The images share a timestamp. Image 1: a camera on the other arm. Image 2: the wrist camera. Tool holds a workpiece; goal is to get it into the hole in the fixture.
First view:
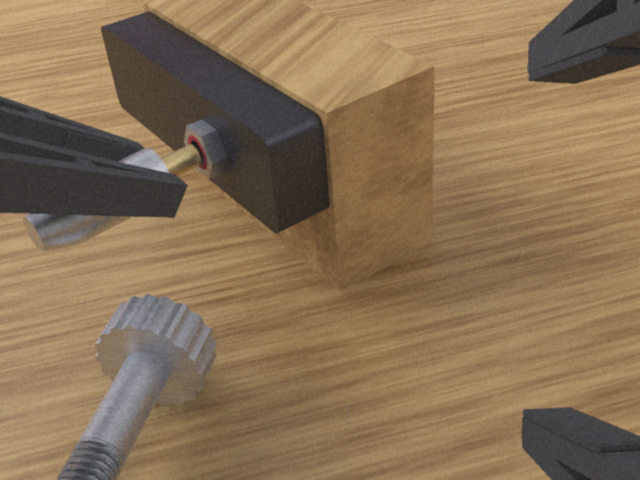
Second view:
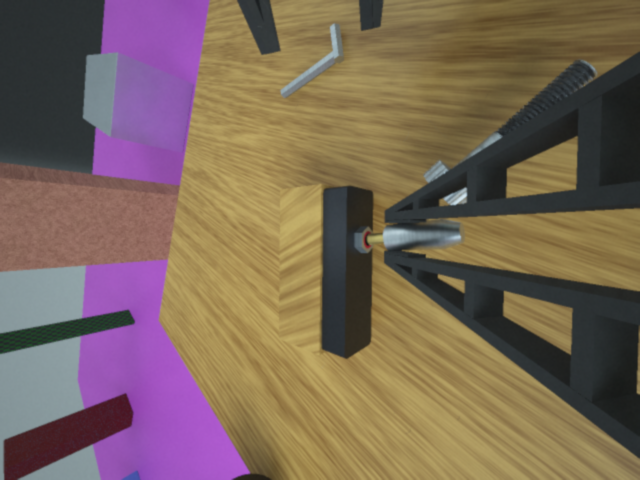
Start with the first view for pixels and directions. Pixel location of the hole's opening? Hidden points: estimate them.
(197, 152)

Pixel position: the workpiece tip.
(197, 153)

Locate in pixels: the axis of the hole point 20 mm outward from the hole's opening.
(120, 185)

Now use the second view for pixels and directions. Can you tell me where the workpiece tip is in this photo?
(368, 239)

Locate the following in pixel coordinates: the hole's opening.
(368, 239)

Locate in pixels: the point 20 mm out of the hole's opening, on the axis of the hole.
(407, 241)

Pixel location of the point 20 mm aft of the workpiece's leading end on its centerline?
(408, 236)

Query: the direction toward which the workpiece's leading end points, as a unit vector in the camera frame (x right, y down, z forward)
[-0.76, 0.07, 0.65]

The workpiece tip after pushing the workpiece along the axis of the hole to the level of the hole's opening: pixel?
(368, 239)

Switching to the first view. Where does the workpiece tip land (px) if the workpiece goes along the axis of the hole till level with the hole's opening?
(198, 153)

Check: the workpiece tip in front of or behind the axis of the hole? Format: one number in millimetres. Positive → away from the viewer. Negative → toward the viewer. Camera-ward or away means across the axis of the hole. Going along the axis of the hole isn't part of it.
-0.2

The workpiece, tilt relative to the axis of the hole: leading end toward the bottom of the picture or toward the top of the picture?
Up

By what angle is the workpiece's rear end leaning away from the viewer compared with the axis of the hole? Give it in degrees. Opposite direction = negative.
-5

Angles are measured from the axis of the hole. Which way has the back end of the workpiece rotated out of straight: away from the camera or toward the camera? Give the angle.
Toward the camera, 5°
